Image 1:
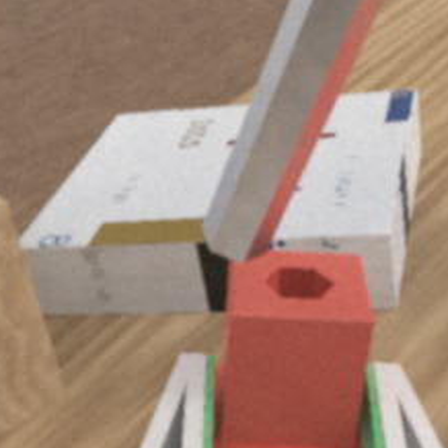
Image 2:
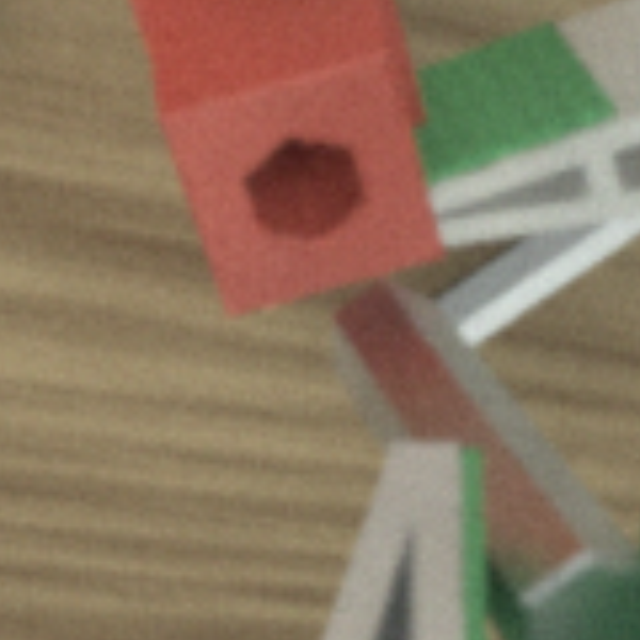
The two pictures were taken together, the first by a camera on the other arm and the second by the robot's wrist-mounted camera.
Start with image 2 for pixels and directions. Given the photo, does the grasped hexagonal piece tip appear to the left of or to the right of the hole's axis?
right

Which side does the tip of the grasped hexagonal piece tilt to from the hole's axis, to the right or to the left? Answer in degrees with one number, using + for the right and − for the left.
-8

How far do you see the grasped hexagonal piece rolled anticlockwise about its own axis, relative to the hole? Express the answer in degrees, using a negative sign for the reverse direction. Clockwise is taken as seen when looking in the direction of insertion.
-13

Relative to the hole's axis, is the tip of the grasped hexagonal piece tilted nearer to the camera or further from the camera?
further

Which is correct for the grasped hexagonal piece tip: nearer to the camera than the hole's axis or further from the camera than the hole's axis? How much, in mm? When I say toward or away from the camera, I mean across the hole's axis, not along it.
further, 9.3 mm

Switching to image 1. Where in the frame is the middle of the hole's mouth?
[298, 281]

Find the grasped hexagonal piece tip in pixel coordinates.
[232, 242]

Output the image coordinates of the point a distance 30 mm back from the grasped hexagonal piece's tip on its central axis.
[318, 41]

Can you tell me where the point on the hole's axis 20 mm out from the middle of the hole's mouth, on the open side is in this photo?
[314, 146]

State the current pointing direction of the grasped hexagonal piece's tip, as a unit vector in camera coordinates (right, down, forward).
[-0.28, 0.68, 0.68]

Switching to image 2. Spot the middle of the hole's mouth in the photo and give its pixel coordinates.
[306, 191]

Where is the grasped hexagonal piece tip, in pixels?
[383, 335]

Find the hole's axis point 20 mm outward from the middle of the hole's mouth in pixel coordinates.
[336, 345]

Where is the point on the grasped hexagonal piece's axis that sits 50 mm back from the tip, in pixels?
[570, 598]

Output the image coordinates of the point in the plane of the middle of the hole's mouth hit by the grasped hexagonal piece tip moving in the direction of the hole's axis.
[371, 282]

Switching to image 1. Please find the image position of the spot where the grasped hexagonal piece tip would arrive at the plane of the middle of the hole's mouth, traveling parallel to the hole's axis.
[229, 288]

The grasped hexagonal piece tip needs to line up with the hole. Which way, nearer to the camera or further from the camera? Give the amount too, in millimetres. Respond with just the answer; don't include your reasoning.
further, 3.3 mm

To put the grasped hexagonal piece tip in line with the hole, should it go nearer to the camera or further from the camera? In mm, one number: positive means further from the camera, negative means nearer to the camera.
+3.3

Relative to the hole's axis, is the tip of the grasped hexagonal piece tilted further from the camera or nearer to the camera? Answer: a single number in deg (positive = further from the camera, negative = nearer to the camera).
+8

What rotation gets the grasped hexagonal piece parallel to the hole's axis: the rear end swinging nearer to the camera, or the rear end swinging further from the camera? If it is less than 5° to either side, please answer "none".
further
